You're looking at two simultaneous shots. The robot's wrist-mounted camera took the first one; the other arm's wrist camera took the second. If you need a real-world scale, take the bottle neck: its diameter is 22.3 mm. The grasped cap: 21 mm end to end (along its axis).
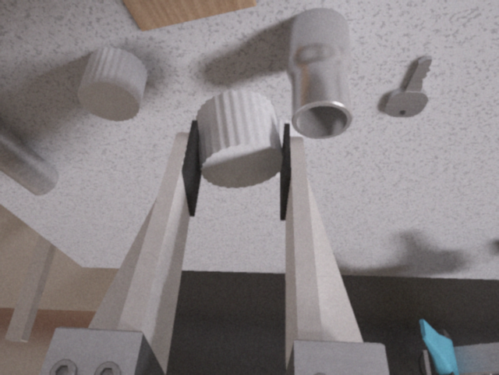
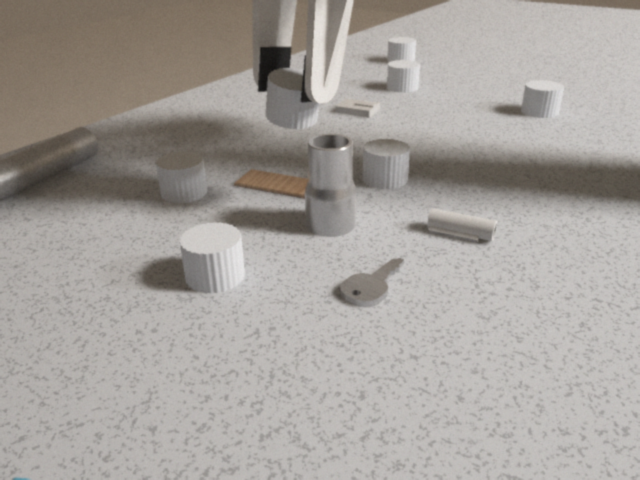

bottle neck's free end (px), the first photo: (321, 122)
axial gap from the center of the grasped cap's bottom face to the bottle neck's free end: 4.4 mm
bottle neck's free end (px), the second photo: (330, 141)
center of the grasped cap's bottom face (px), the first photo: (235, 116)
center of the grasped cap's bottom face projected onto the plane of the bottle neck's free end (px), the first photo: (235, 107)
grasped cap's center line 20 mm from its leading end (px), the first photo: (242, 165)
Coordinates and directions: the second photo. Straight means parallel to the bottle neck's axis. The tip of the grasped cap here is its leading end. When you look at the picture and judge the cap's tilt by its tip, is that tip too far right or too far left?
The tip is too far left.
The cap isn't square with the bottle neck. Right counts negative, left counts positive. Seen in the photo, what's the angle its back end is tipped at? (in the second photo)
-8°
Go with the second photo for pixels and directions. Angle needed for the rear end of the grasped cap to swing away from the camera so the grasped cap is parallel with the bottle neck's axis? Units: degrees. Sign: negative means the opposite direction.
8
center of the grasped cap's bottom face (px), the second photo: (291, 116)
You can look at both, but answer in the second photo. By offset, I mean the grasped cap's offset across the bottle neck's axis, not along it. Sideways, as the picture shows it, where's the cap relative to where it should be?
Too far left
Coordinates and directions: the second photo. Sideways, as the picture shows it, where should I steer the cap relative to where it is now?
Further right
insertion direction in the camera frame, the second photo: [0.03, 0.86, 0.51]
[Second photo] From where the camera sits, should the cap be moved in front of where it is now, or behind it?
in front
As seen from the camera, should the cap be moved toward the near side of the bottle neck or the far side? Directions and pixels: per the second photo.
near
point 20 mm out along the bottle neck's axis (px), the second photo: (330, 101)
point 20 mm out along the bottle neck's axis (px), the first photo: (324, 168)
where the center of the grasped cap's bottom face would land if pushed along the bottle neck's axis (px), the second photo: (291, 124)
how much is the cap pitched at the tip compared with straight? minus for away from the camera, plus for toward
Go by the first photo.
+2°
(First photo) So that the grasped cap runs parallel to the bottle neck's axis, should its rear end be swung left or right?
left
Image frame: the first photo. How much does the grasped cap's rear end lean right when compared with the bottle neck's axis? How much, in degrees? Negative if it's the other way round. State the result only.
11
